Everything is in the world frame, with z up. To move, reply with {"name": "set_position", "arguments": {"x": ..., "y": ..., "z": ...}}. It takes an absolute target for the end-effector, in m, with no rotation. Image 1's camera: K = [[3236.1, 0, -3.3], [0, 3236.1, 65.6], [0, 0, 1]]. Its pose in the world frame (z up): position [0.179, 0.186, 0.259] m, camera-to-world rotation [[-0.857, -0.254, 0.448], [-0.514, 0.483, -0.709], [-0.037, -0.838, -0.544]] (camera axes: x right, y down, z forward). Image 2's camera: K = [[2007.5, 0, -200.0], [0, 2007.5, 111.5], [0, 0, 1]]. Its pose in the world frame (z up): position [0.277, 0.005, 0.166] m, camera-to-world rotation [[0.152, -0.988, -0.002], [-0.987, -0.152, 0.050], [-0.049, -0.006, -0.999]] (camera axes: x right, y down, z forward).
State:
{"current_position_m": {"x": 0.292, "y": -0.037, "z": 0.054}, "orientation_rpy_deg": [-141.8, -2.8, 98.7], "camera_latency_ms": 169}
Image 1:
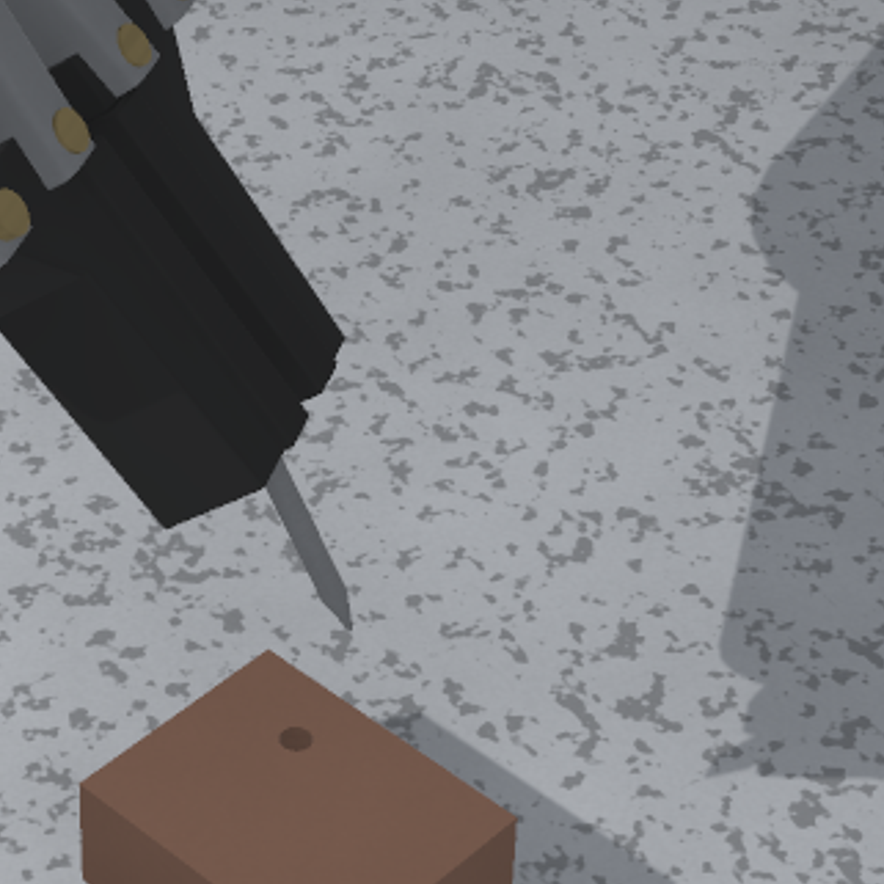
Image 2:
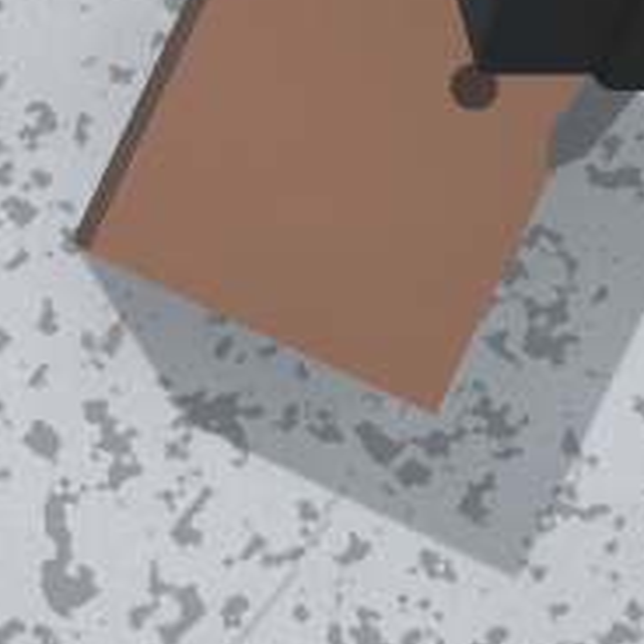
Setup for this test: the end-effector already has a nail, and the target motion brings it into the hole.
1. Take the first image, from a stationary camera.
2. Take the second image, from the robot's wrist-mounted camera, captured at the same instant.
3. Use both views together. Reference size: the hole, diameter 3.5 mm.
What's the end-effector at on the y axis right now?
-0.037 m

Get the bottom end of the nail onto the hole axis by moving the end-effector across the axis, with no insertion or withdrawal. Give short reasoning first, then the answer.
Now at {"x": 0.292, "y": -0.037, "z": 0.054}
Move by {"x": 0.006, "y": 0.001, "z": 0.000}
x: 0.292 + 0.006 = 0.298
y: -0.037 + 0.001 = -0.036
z: 0.054 + 0.000 = 0.054
Answer: {"name": "set_position", "arguments": {"x": 0.298, "y": -0.036, "z": 0.054}}

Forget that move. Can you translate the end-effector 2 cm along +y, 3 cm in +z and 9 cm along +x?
{"name": "set_position", "arguments": {"x": 0.382, "y": -0.017, "z": 0.084}}
